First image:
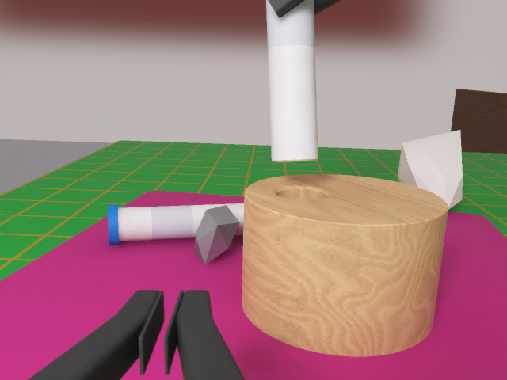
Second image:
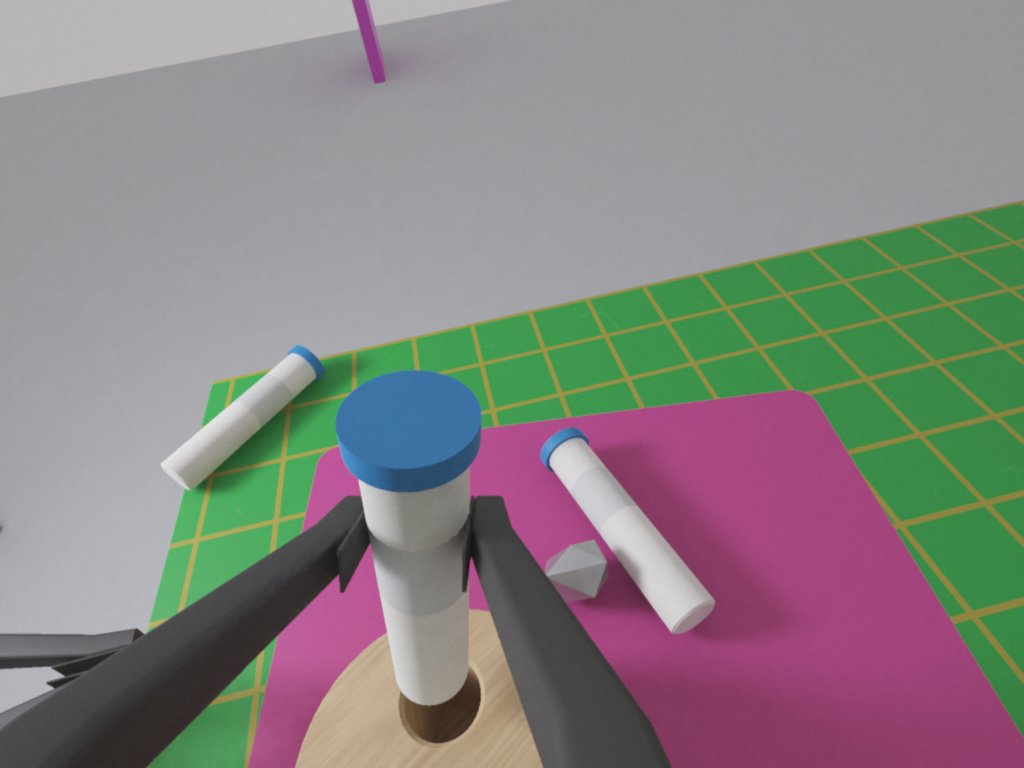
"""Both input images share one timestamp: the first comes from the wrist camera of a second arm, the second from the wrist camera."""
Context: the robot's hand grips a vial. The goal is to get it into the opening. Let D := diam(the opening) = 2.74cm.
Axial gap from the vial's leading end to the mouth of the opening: 16.2 mm
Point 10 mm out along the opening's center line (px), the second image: (435, 687)
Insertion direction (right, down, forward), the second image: [0.12, 0.69, 0.71]
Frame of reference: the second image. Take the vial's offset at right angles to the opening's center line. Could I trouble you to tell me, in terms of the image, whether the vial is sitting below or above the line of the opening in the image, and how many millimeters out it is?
Above, 4.6 mm
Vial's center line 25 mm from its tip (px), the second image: (429, 631)
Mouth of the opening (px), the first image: (301, 192)
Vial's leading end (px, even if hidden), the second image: (432, 667)
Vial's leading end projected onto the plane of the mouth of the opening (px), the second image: (442, 682)
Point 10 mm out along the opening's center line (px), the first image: (302, 174)
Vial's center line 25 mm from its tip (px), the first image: (293, 113)
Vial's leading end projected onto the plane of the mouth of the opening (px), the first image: (293, 191)
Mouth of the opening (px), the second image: (441, 696)
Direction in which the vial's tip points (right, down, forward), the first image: [0.04, 1.00, 0.05]
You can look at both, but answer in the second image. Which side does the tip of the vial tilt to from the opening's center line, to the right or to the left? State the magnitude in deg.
Left, 10 deg
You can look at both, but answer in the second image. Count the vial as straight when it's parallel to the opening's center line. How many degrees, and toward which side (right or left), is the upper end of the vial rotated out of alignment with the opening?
10° to the right
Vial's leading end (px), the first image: (294, 161)
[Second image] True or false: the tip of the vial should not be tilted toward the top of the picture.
False
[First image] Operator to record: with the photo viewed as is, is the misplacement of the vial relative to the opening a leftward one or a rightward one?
Leftward
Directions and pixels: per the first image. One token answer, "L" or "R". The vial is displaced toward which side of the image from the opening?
L
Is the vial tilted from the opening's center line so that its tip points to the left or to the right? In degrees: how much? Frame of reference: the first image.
Right, 5 deg
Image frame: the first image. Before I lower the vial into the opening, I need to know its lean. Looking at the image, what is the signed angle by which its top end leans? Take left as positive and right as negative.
5°
